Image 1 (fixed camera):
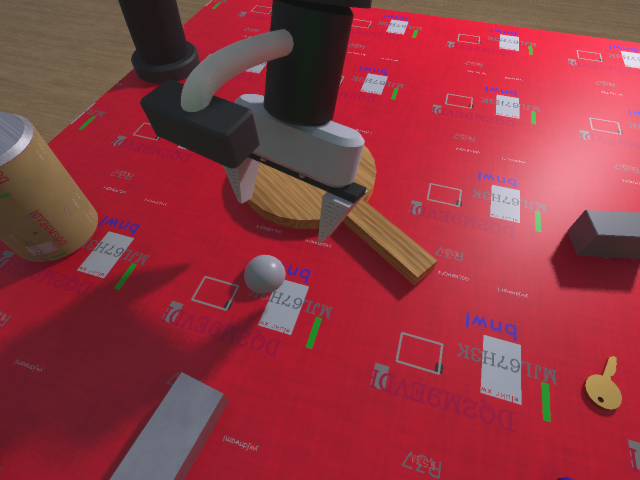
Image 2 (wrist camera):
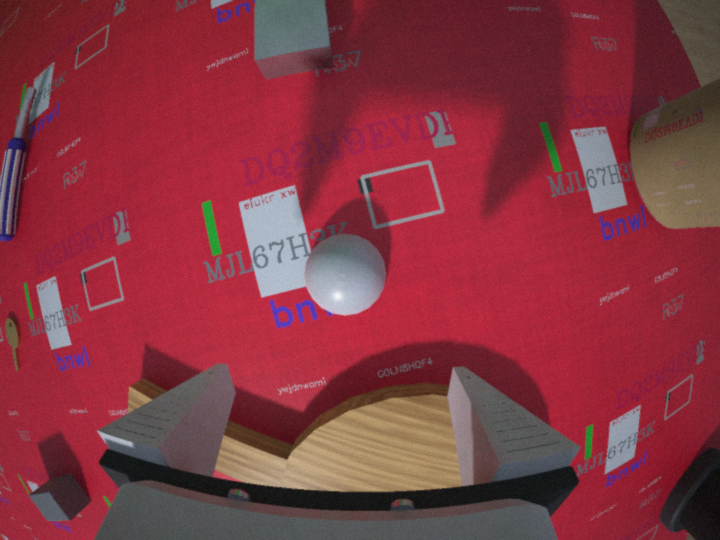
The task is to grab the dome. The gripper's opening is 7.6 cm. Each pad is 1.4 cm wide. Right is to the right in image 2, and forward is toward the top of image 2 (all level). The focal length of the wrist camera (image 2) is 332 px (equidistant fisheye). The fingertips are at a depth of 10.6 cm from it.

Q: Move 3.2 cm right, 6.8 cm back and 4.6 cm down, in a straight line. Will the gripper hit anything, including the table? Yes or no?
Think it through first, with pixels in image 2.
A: Path of the gripper's tip: (337, 384) to (408, 465)
Height above the table: 4.4 cm to -0.2 cm
After 5.4 cm, a finger hits the paddle at (466, 447).
Answer: Yes

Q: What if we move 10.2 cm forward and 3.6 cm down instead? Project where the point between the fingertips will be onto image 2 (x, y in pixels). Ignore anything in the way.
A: (345, 121)

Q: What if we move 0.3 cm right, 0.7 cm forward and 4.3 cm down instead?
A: (353, 333)
